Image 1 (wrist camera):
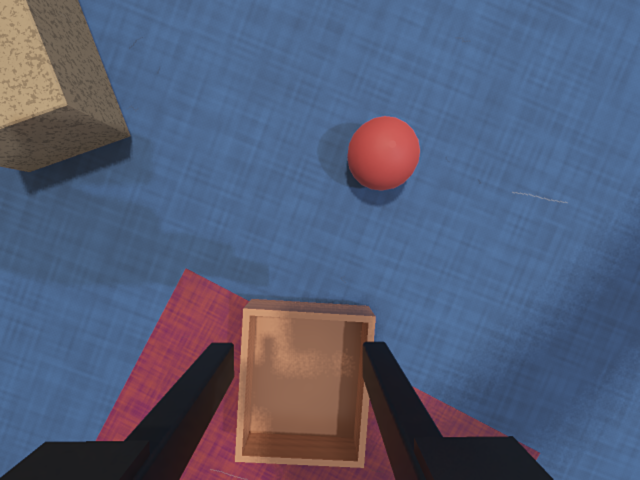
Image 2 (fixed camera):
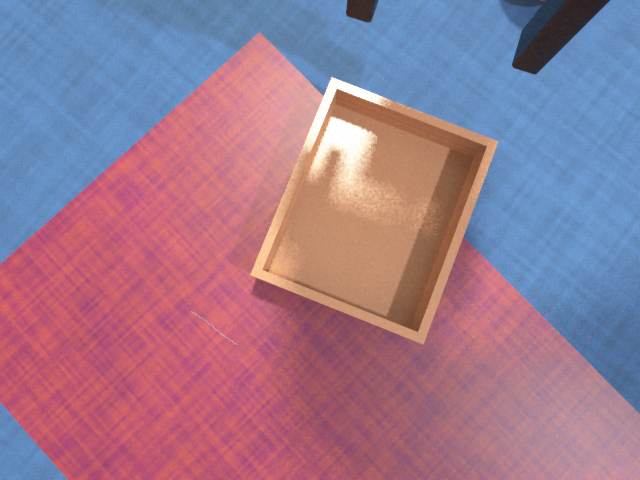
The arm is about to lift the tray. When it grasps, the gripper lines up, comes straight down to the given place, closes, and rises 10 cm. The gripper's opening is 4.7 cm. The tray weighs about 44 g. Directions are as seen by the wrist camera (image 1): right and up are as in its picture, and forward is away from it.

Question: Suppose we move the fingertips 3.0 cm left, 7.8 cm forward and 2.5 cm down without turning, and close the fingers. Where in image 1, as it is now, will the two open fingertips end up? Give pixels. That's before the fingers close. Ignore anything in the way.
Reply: (226, 345) and (297, 344)

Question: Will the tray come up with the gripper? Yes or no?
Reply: Yes
